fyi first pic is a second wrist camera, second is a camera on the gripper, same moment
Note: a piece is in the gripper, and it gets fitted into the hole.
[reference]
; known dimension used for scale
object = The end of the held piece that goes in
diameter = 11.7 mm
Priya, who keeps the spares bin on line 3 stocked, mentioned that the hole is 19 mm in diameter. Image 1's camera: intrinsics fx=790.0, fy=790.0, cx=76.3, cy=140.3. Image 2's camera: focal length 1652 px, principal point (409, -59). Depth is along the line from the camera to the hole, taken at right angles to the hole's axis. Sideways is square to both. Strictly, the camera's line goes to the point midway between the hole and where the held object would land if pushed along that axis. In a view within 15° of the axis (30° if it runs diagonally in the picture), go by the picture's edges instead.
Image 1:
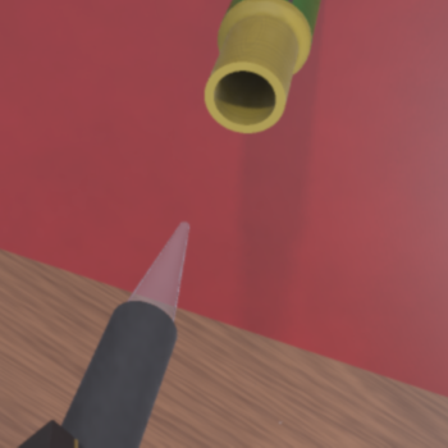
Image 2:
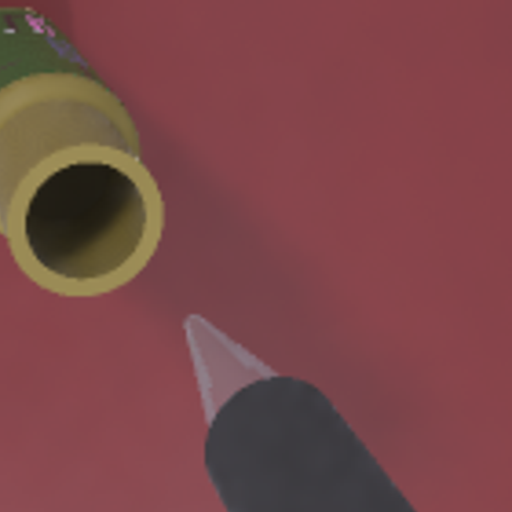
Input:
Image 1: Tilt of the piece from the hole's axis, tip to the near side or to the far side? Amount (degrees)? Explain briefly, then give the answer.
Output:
If it were straight, the piece would be seen about 39° from end-on
It's seen about 39° from end-on
Its back end leans 39 - 39 = 0°
So: 0°
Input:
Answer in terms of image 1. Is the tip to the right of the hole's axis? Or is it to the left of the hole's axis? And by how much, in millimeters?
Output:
Left, 3.8 mm
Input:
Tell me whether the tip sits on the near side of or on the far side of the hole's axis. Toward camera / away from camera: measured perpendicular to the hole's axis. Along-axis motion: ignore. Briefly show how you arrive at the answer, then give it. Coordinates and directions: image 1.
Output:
Image 1: tip at (184, 225), hole at (244, 98)
Image 2: tip at (193, 323), hole at (86, 220)
Let g be the gap along the axis, d the offset away from image 1's camera, and s the offset to the right in image 1
s ≈ -3.8 mm
In image 1 it looks 34.2 mm out along the axis: 0.49 g + 0.87 d + 0.01 s = 34.2
In image 2 it looks 17.6 mm out along the axis: 0.3 g - 0.77 d - 0.56 s = 17.6
Solving: g = 62.4 mm, d = 4.2 mm
So: Far side
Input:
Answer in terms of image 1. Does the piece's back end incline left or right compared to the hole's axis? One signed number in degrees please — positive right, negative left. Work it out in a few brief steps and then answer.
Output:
Tip at (184, 225)
50 mm back along its center line: (125, 372)
If it were straight, that would be at (129, 376)
The difference has a component of 5.3 px left
At about 5.14 px/mm, that's 5.3 / 5.14 = 1.0 mm
Its back end leans asin(1.0 / 50) = 1° that way, so its tip points right
So: -1
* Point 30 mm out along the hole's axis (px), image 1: (227, 149)
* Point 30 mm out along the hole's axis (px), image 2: (116, 276)
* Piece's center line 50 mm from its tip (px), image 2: (308, 498)
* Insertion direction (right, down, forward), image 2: [-0.33, -0.10, 0.94]
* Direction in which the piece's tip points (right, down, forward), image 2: [-0.34, -0.12, 0.93]
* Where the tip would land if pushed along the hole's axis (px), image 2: (114, 197)
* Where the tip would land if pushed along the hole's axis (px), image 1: (228, 105)
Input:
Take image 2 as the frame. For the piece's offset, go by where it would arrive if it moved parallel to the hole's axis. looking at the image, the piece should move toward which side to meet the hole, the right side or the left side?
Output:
the left side
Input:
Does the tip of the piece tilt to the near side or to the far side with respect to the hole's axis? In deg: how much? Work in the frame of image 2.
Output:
Near side, 1°
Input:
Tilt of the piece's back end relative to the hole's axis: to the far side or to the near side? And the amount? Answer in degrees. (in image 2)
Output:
Far side, 1°
